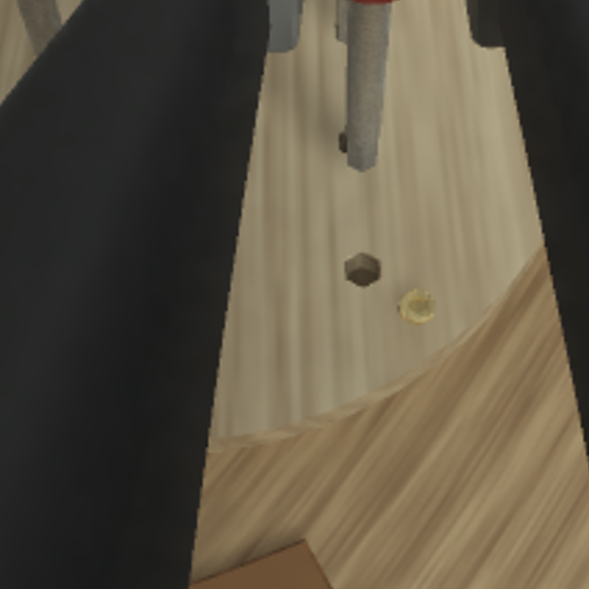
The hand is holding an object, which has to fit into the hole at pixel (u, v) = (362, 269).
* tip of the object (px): (361, 158)
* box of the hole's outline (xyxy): [344, 252, 380, 286]
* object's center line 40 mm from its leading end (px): (368, 29)
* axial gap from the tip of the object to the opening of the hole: 4 mm
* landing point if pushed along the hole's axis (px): (360, 169)
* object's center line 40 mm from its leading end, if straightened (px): (370, 15)
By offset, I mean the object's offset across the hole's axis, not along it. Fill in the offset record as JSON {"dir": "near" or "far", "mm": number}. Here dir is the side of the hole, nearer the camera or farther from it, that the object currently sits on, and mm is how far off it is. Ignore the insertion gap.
{"dir": "far", "mm": 18}
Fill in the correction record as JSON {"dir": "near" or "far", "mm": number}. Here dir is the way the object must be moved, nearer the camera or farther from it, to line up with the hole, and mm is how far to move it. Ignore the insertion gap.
{"dir": "near", "mm": 18}
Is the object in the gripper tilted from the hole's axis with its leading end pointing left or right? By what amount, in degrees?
0°
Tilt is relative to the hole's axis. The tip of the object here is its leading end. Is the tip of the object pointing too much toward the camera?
No
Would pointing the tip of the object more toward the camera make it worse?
No
